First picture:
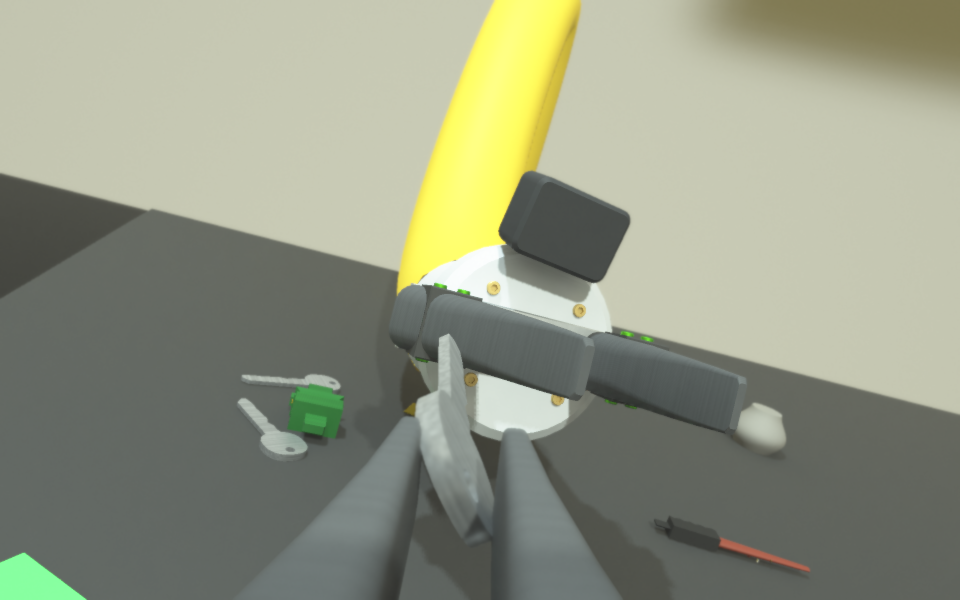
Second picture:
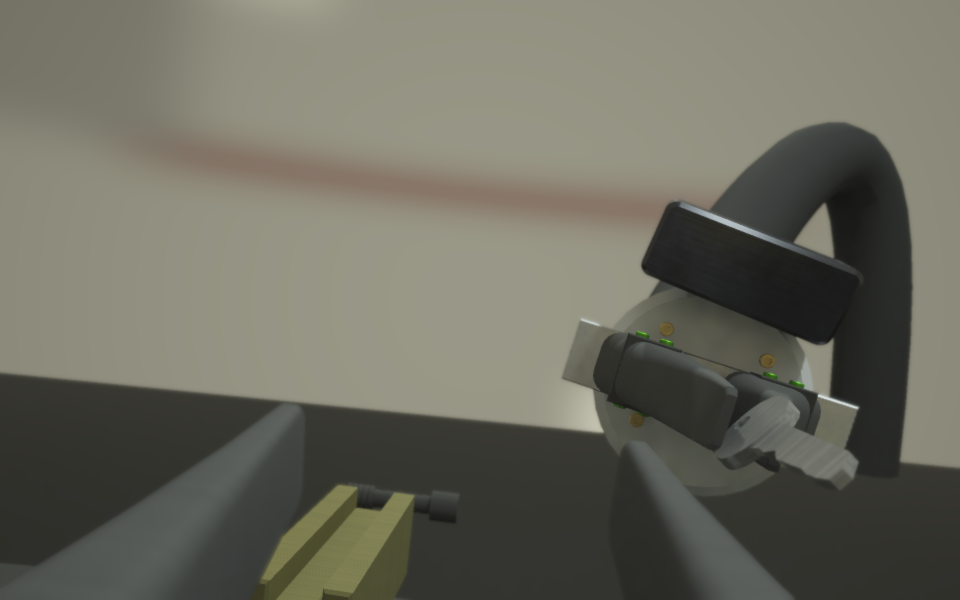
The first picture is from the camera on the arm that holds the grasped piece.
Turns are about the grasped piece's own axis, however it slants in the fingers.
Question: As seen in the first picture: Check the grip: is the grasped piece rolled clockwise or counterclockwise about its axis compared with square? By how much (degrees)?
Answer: 29° counterclockwise

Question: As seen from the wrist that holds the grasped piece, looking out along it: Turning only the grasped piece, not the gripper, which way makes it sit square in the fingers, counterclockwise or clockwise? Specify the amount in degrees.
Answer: 29° clockwise

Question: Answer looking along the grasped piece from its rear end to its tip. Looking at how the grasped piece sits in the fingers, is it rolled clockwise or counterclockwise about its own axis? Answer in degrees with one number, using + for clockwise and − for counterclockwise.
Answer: -29
